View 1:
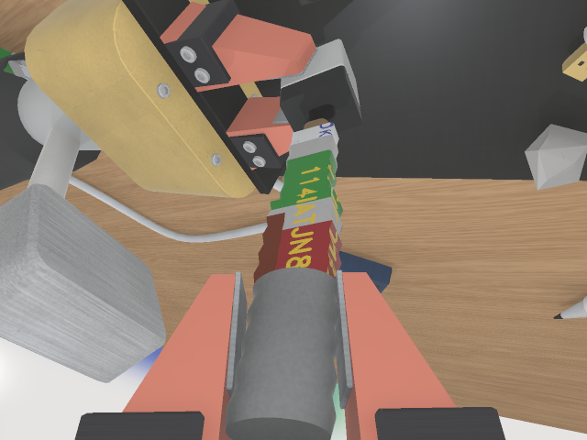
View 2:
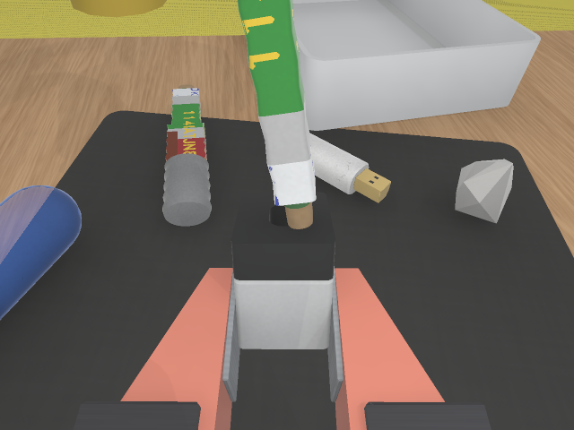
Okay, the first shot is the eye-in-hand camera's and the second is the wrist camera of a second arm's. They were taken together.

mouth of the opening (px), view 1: (321, 113)
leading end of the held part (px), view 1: (316, 126)
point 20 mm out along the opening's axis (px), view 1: (323, 158)
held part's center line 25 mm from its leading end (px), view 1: (310, 174)
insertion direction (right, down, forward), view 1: [0.01, -0.76, 0.65]
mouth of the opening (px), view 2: (283, 214)
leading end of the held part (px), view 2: (300, 218)
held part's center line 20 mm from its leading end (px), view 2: (283, 107)
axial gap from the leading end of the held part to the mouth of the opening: 1 mm
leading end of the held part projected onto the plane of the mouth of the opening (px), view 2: (300, 221)
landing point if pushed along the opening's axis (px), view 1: (316, 124)

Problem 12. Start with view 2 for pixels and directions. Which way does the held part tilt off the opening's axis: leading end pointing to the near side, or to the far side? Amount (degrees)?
2° to the far side

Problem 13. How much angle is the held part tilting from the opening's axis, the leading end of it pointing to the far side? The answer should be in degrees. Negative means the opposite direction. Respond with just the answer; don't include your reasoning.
2

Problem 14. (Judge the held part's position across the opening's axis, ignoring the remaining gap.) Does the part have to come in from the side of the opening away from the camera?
No

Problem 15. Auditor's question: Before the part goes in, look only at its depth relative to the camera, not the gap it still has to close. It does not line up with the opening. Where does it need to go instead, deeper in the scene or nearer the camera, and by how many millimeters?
Deeper in the scene, 3 mm

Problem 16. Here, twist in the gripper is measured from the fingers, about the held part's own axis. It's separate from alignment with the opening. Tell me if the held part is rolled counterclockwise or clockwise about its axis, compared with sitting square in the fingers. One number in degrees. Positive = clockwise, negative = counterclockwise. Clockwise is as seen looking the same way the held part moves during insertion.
-20

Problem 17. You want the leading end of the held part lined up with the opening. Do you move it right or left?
left

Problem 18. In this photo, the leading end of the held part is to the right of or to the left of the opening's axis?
right

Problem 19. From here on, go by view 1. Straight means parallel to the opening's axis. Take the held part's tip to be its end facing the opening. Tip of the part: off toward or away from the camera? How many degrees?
Away, 7°

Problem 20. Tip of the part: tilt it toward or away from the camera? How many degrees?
Toward, 7°
